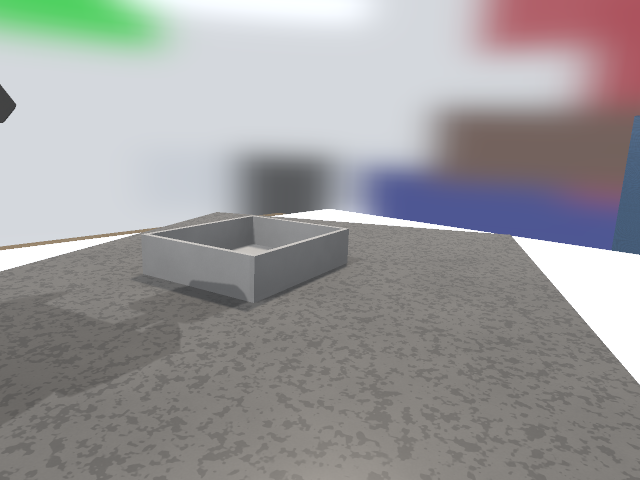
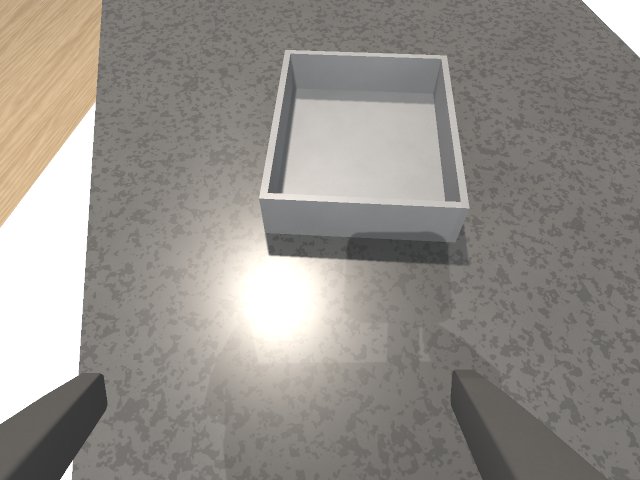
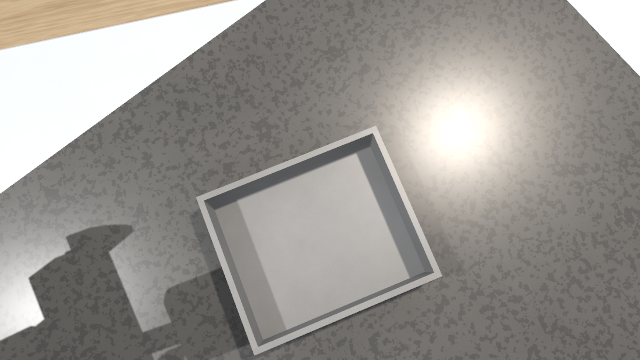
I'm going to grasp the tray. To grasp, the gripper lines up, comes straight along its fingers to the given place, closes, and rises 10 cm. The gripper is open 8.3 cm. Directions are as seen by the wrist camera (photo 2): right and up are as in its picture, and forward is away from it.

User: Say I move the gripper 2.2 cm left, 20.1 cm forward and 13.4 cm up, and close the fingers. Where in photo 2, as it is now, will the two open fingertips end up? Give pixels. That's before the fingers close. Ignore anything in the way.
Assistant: (209, 92) and (334, 91)

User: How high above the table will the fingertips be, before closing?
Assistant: 1.9 cm

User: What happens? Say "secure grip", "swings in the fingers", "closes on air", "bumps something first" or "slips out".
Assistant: secure grip
